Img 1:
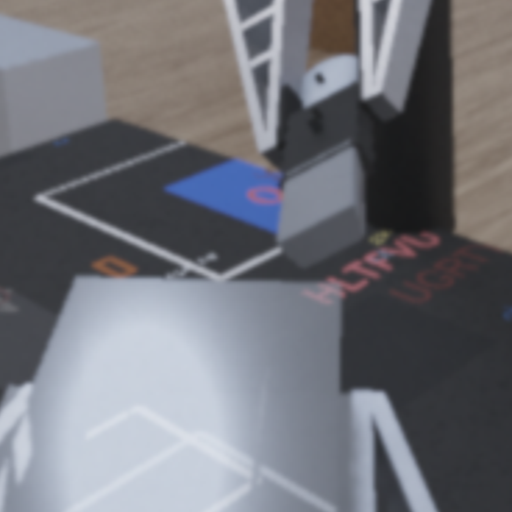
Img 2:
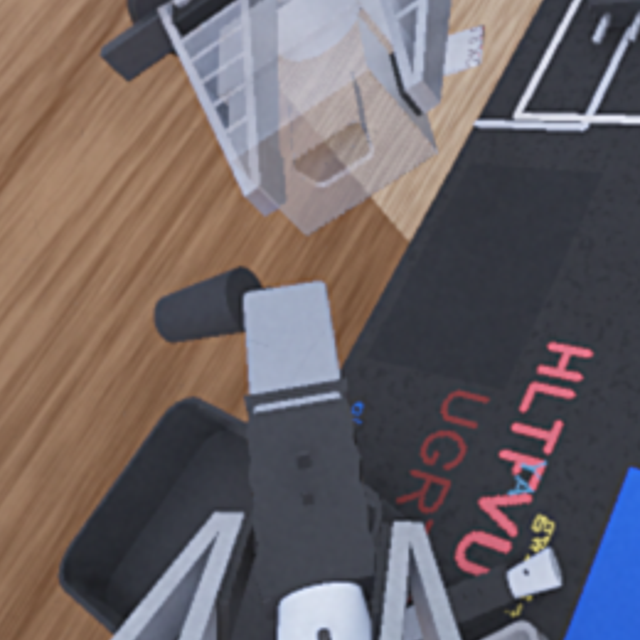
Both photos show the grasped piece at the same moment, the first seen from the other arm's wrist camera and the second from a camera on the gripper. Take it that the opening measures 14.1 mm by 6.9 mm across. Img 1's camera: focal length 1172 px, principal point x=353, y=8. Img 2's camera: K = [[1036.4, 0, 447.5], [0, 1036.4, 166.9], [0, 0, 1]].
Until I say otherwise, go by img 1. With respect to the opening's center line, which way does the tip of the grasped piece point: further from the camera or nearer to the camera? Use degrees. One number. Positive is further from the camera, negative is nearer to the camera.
-4
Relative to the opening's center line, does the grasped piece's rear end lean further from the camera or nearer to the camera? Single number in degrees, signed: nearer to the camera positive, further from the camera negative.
-4
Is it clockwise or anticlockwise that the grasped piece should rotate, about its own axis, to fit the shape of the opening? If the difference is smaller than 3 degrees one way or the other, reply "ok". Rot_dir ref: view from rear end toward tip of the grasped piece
Anticlockwise
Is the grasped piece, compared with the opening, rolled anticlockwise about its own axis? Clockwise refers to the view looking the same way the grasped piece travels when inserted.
No
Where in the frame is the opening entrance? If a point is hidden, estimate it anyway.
x=210, y=361
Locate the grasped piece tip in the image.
x=323, y=239
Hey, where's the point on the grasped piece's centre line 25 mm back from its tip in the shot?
x=327, y=165
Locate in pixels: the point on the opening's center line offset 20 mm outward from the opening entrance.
x=228, y=265
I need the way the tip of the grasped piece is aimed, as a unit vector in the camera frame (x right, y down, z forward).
[0.00, 0.27, -0.96]
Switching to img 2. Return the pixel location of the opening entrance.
x=335, y=157
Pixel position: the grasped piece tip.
x=286, y=298
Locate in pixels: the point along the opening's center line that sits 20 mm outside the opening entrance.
x=344, y=227
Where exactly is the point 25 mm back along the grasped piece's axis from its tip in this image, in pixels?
x=301, y=428
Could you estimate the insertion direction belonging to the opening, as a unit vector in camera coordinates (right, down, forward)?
[-0.16, -0.56, 0.81]
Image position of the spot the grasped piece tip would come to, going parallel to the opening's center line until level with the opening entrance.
x=280, y=194
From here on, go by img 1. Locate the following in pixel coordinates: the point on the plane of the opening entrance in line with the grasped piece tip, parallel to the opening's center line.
x=317, y=365
